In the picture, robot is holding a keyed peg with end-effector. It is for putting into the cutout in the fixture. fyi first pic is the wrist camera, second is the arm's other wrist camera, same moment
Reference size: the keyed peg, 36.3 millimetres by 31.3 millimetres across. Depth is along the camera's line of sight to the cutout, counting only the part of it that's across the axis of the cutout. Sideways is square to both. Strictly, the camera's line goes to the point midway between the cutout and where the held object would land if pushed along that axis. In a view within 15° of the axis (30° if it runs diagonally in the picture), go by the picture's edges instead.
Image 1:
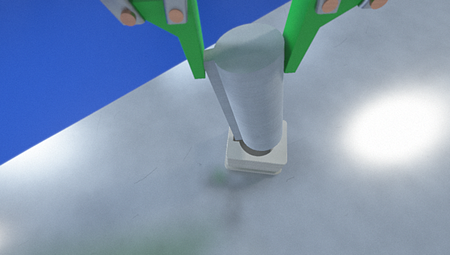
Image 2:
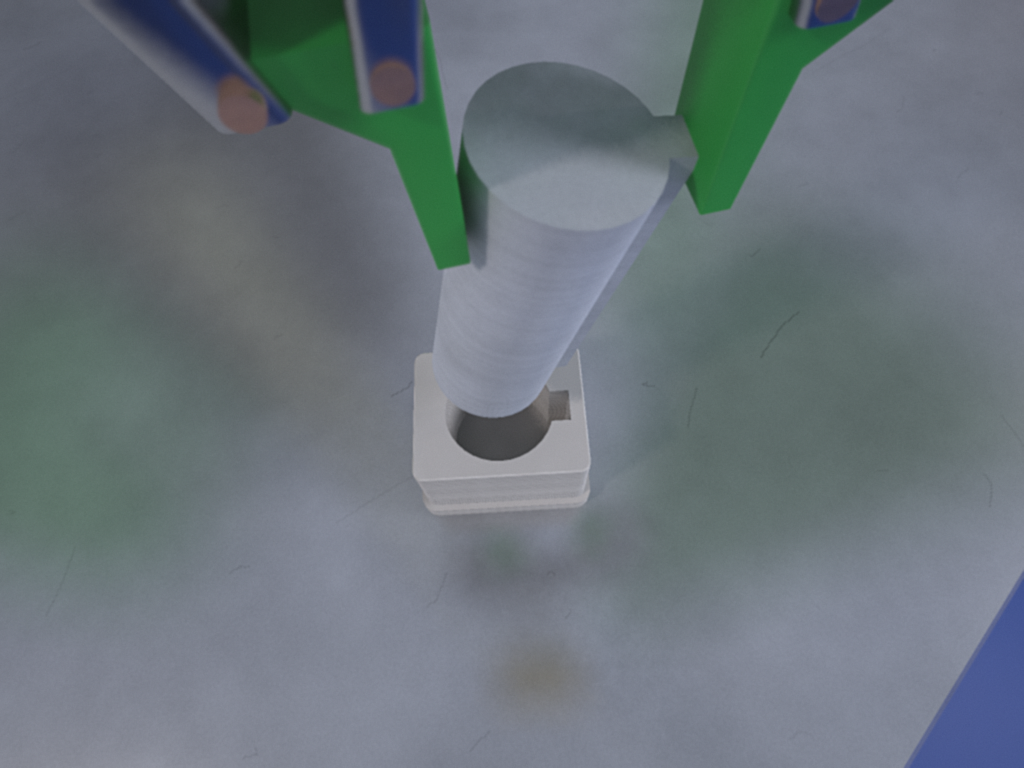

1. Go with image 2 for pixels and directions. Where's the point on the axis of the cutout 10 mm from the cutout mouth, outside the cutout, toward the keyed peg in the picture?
[496, 395]

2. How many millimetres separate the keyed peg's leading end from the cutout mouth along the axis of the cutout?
23.7 mm

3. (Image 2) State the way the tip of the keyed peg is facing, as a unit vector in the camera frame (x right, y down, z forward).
[-0.17, 0.36, 0.92]

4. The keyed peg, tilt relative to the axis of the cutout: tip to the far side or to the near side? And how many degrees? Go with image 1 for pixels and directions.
near side, 1°

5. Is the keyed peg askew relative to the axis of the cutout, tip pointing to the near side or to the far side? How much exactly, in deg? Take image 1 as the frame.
near side, 1°

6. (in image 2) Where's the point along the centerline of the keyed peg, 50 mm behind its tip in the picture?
[526, 260]

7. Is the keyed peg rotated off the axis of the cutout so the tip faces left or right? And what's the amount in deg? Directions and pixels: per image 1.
right, 13°

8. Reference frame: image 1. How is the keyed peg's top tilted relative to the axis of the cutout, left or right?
left

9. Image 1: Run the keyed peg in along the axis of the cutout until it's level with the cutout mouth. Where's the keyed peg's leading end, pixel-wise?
[257, 142]

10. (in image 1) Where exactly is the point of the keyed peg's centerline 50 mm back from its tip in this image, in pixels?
[254, 92]

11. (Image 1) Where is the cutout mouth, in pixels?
[257, 138]

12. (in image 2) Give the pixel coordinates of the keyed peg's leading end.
[490, 362]

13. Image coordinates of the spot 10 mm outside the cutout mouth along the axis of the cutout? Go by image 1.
[258, 134]

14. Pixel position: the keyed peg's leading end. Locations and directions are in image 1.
[261, 132]

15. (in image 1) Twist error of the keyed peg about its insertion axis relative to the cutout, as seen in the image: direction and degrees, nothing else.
counterclockwise 10°

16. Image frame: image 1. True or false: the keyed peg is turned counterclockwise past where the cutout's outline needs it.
True

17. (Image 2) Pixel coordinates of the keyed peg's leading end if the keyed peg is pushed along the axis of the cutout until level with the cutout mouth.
[495, 397]

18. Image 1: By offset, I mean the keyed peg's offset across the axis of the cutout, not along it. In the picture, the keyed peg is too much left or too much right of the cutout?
Too much right

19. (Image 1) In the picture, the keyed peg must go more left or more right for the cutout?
More left

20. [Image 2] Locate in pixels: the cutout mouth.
[498, 408]

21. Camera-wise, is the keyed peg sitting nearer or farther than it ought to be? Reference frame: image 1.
nearer

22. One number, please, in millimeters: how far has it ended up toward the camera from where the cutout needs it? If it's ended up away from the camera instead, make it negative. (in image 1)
+3.5 mm
